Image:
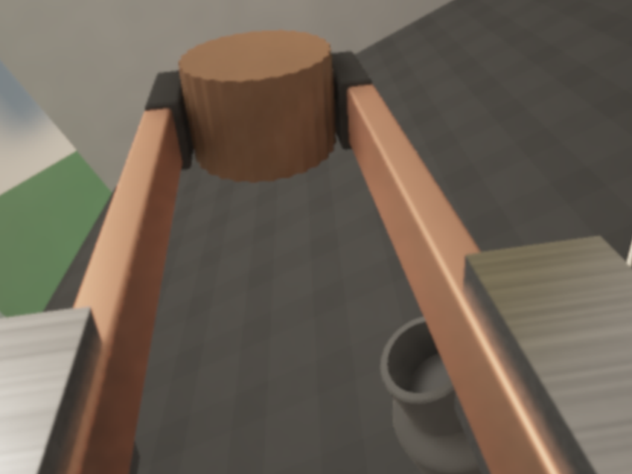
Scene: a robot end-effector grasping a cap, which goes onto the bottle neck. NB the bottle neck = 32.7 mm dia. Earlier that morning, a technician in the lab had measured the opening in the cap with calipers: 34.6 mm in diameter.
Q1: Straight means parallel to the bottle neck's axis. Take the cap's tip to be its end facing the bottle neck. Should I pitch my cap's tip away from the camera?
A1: No.

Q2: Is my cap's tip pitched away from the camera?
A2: Yes.

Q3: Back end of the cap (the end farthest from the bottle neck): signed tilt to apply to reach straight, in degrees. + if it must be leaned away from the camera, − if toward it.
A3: 10°

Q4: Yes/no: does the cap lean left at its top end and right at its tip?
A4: no

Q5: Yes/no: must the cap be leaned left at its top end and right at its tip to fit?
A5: yes

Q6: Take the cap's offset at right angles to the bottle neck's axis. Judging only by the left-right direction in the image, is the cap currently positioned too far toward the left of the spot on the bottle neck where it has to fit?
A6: Yes
